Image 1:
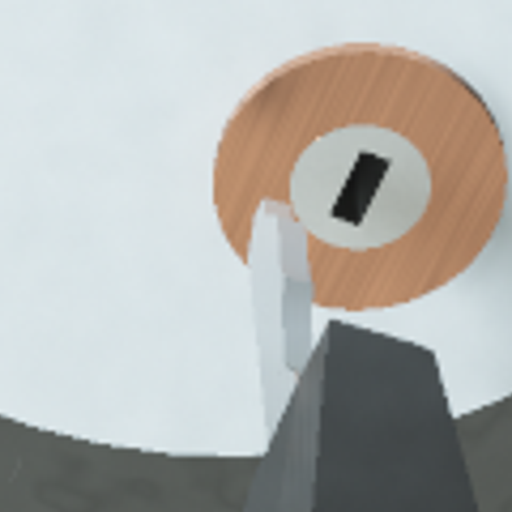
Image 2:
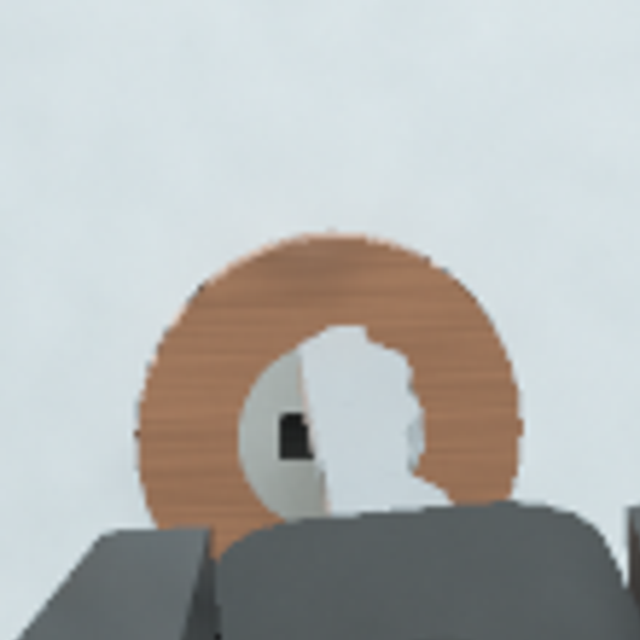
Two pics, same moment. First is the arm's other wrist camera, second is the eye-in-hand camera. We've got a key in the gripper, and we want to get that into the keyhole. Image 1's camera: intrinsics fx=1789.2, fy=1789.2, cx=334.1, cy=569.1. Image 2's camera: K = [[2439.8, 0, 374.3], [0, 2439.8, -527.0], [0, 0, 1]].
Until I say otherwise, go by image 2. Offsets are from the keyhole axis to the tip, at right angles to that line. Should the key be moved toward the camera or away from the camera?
away from the camera

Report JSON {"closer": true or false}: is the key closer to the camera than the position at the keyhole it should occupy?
{"closer": true}

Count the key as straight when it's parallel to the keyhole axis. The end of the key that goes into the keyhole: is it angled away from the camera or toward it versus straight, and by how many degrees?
Toward the camera, 4°

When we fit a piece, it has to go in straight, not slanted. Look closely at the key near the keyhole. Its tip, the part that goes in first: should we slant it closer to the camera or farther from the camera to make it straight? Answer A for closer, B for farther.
B

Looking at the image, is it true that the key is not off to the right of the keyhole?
No

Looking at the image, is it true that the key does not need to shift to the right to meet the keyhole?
Yes

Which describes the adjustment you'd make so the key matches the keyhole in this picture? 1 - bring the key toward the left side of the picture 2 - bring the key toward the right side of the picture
1
